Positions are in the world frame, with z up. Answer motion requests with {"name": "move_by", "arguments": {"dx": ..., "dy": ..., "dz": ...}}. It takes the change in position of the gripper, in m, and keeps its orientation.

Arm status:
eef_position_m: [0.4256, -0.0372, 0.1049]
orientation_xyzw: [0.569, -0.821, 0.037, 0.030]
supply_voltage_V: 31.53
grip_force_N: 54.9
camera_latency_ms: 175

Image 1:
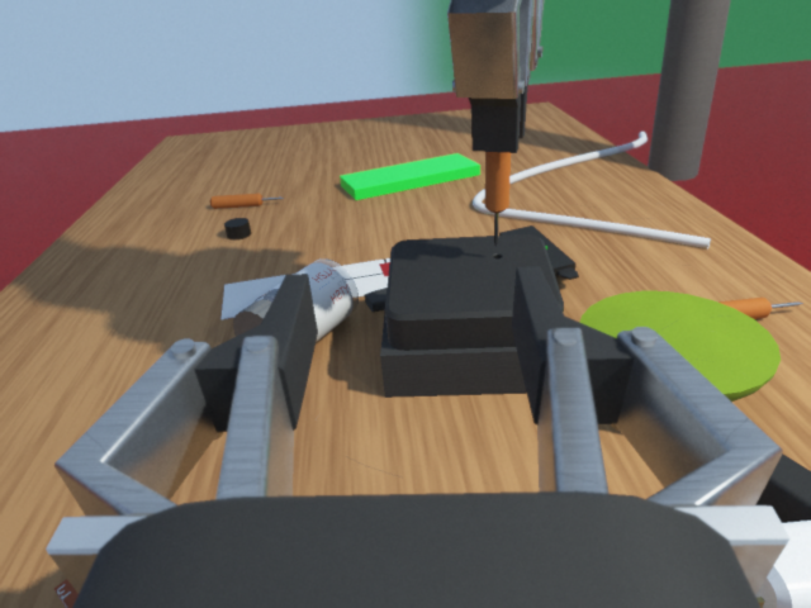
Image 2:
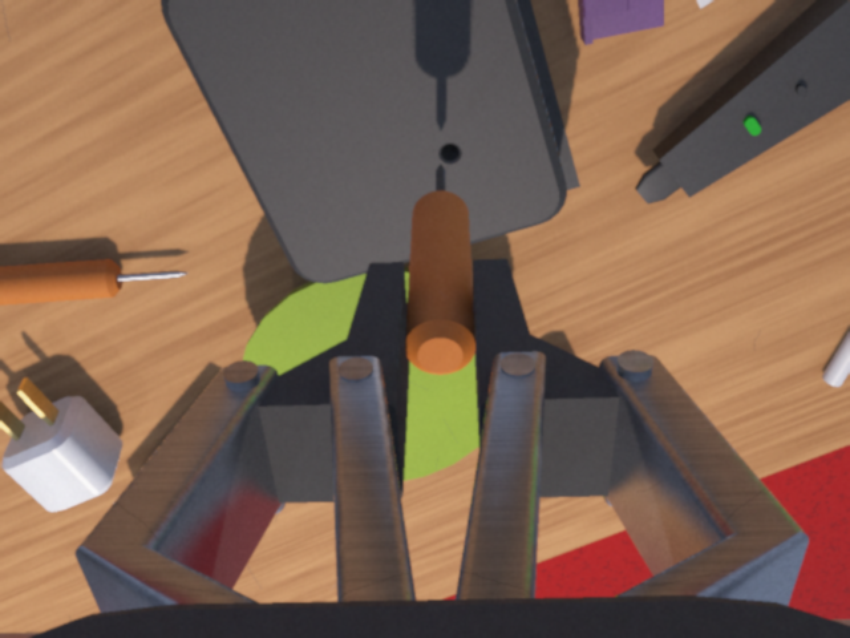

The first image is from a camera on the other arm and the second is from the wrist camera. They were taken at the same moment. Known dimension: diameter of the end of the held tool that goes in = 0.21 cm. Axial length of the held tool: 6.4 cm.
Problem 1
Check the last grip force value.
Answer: 54.9 N
